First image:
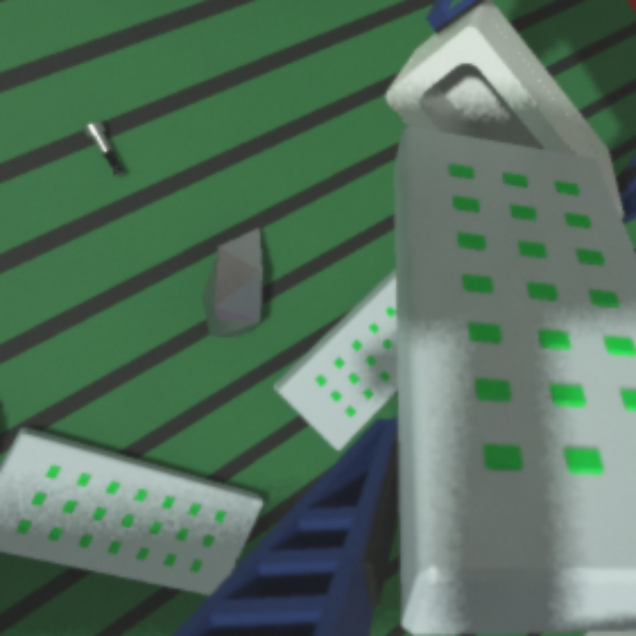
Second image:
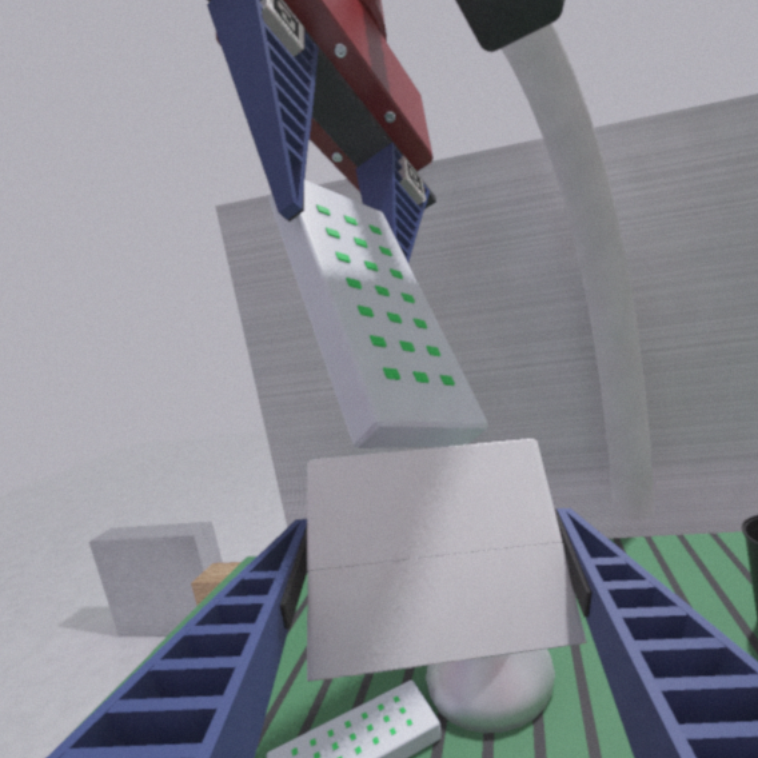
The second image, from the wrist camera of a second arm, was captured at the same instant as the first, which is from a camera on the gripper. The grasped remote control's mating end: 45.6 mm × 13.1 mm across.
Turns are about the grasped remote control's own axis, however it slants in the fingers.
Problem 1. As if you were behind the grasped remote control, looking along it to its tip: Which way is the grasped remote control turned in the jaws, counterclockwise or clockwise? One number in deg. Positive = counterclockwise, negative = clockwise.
-19
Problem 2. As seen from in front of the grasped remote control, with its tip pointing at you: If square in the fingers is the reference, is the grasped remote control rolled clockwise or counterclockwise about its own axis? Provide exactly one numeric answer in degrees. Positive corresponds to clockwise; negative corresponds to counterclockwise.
-19
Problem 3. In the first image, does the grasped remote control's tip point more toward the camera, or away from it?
Away
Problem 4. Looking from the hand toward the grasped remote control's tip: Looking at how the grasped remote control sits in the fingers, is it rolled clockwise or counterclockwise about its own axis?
Clockwise
